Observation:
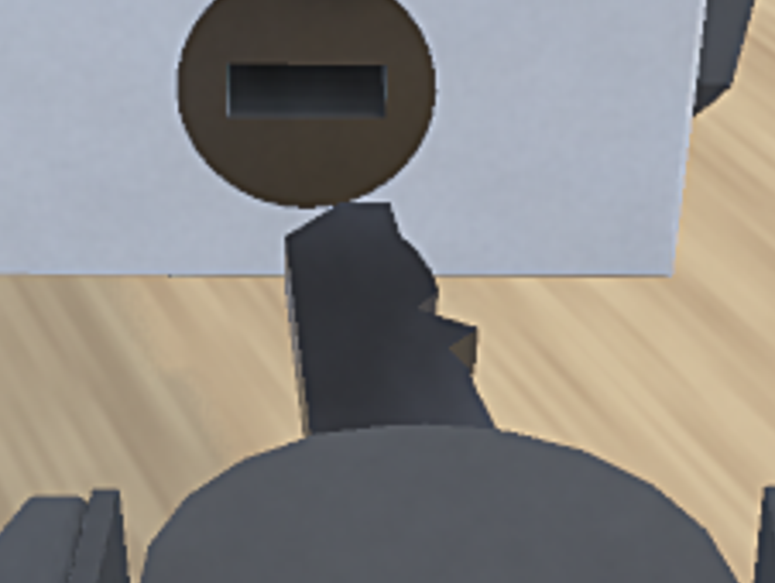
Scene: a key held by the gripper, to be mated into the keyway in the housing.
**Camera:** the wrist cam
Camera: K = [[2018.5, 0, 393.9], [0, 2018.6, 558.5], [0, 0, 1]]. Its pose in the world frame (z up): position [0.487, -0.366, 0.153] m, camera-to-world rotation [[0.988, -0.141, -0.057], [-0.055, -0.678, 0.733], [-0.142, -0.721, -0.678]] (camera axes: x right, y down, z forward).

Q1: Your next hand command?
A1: Tilt the key's back end 4° left and 3° towards the camera, pivoting on its tip. Move the key 3 mm left. Then slide it straight in.
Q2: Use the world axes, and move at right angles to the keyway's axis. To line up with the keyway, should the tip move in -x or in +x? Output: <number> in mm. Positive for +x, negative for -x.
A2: -3
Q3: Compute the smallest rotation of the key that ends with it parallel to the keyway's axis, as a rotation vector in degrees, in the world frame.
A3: [-3, 0, -3]
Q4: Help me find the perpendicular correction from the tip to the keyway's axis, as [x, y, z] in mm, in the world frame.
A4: [-2.6, 0.0, 0.2]
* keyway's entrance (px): [306, 91]
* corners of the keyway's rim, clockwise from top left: [225, 63], [387, 64], [386, 118], [227, 117]
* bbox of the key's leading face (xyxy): [337, 202, 390, 247]
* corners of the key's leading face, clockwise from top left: [339, 202], [390, 202], [387, 246], [337, 247]
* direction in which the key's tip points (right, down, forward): [-0.11, -0.64, 0.76]
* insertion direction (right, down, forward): [-0.04, -0.60, 0.80]
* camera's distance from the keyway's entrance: 11.1 cm
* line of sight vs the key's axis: 31°
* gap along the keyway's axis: 16 mm
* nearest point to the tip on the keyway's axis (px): [308, 230]
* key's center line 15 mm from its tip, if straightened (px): [374, 395]
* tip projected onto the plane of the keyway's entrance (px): [355, 86]
